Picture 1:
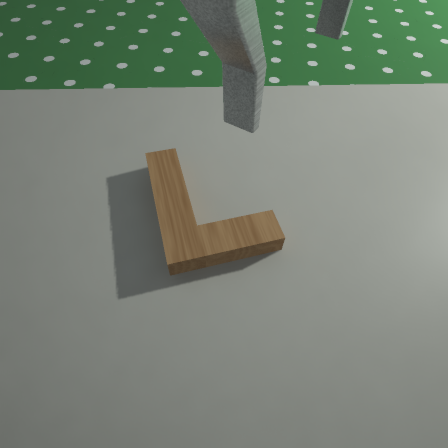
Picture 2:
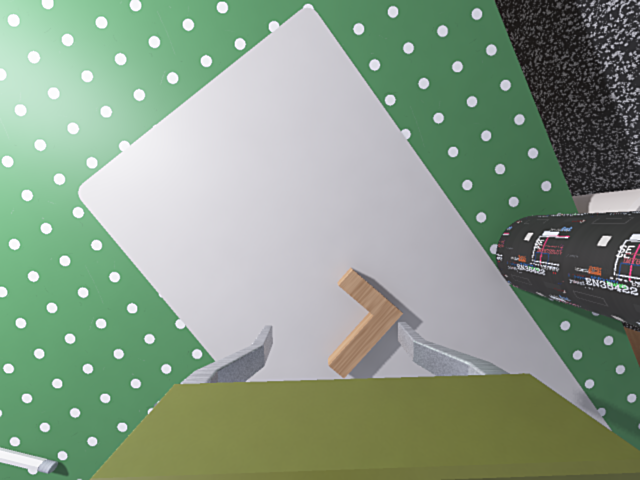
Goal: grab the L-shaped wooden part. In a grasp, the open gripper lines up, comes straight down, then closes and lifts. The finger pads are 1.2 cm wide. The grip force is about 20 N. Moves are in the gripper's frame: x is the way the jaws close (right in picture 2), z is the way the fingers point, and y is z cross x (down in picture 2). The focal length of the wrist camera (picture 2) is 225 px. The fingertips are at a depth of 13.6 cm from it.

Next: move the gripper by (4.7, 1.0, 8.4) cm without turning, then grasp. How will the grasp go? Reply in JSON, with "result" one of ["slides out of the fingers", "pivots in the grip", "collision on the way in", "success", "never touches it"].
{"result": "success"}
